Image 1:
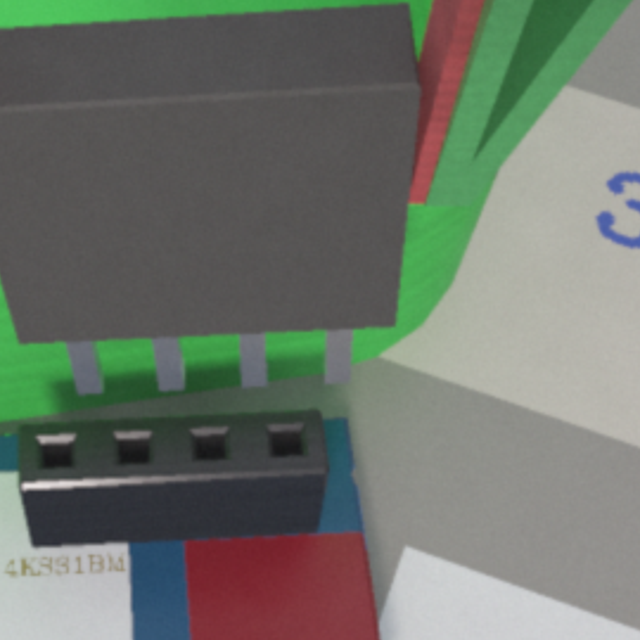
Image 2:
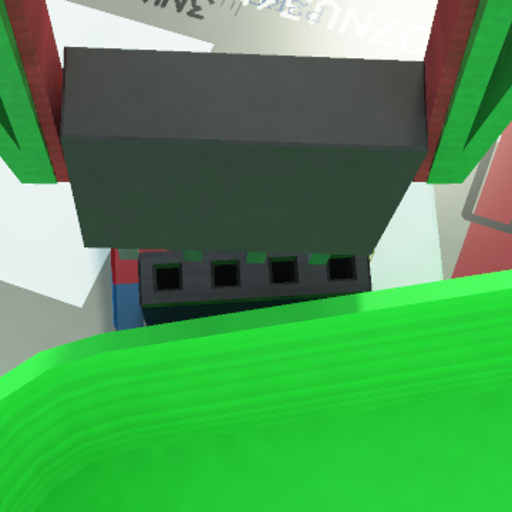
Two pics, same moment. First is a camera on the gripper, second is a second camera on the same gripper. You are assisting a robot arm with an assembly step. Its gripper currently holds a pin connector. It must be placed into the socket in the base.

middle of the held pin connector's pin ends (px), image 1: (213, 378)
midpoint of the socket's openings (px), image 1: (172, 446)
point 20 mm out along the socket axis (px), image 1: (169, 323)
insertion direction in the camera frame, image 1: [0.00, 0.51, 0.86]
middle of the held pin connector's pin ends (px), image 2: (223, 253)
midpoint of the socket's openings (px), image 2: (254, 272)
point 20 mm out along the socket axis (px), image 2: (256, 213)
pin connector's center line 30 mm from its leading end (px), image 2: (240, 141)
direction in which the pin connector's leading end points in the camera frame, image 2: [-0.07, 0.19, 0.98]
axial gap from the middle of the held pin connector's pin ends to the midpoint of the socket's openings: 10 mm
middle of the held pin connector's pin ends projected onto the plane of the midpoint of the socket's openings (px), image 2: (224, 280)
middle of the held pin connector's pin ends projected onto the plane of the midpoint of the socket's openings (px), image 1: (211, 436)
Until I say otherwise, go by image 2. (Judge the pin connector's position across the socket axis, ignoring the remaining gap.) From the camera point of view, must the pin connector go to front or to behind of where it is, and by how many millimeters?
To behind, 1 mm
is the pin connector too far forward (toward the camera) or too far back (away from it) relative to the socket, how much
too far forward, 1 mm
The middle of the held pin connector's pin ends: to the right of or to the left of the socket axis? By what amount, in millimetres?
left, 4 mm
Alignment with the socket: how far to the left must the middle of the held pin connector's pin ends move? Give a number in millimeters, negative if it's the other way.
-4
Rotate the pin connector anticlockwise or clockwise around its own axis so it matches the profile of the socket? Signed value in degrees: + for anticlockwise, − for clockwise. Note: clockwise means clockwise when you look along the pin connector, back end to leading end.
3
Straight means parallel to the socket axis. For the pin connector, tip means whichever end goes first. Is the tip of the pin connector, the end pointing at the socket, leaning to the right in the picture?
No
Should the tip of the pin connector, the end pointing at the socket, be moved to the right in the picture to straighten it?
Yes
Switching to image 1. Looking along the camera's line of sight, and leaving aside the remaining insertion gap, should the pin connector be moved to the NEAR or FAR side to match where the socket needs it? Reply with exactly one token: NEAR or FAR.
NEAR
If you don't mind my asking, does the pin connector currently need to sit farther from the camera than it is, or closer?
closer
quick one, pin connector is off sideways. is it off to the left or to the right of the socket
to the right
